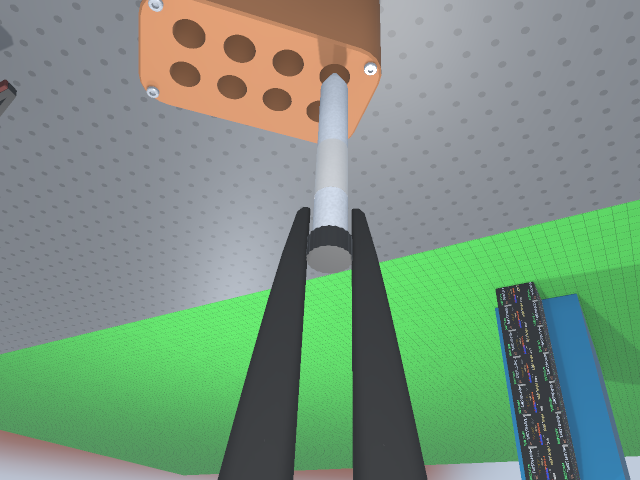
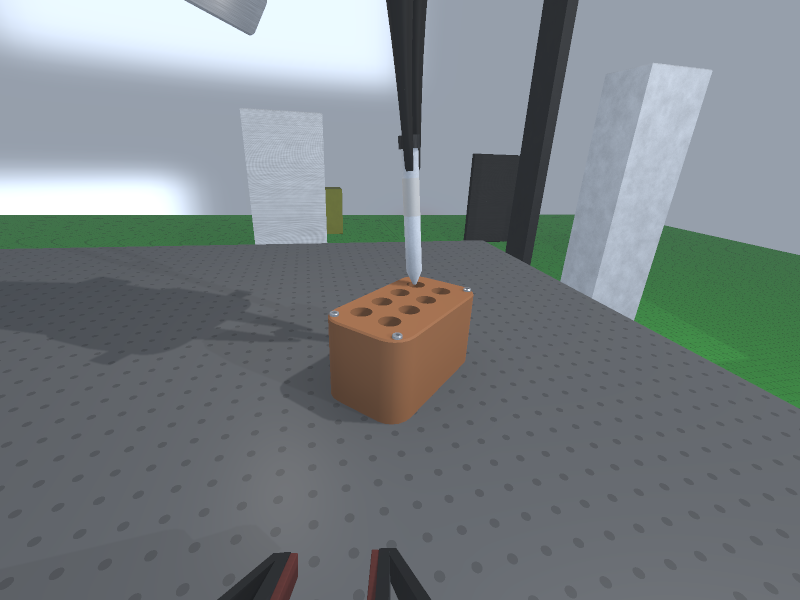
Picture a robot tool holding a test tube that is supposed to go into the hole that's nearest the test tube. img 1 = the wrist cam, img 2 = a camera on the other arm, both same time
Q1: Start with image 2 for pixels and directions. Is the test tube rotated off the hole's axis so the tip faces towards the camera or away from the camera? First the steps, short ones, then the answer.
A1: If it were straight, the test tube would be seen about 70° from end-on
It's seen about 73° from end-on
Its tail end leans 73 - 70 = 3° away from the camera, so its tip points towards the camera
Answer: towards

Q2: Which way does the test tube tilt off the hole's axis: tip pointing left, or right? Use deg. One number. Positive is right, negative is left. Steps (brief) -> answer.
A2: Tip at [414, 283]
50 mm back along its center line: [411, 196]
If it were straight, that would be at [419, 197]
The difference has a component of 8.4 px left
At about 1.84 px/mm, that's 8.4 / 1.84 = 4.6 mm
Its tail end leans asin(4.6 / 50) = 5° that way, so its tip points right
Answer: 5
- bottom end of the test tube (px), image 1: [334, 75]
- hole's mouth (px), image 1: [334, 76]
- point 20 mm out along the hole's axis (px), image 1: [332, 116]
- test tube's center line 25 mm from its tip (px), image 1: [333, 120]
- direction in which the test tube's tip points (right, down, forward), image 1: [0.04, -0.77, 0.64]
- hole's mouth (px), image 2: [415, 284]
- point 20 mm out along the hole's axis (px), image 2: [417, 251]
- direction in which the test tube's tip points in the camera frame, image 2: [0.05, 0.94, 0.34]
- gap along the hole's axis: 0.3 mm
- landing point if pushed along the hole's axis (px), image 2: [414, 284]
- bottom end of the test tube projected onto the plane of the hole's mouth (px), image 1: [334, 75]

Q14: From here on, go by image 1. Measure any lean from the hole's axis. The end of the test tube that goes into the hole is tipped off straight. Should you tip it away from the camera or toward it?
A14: toward

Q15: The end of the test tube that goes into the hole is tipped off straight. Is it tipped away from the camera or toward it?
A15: away
